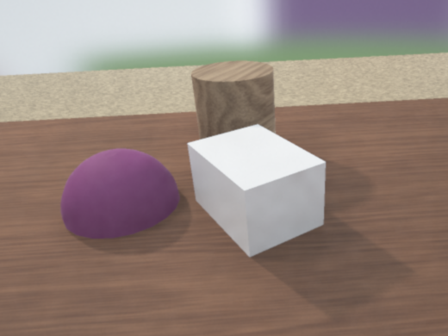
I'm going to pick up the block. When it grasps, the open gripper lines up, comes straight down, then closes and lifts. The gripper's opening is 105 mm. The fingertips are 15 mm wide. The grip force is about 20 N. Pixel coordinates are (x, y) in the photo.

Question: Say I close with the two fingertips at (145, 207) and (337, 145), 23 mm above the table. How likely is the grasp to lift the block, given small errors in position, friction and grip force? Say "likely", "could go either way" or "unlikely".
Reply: likely
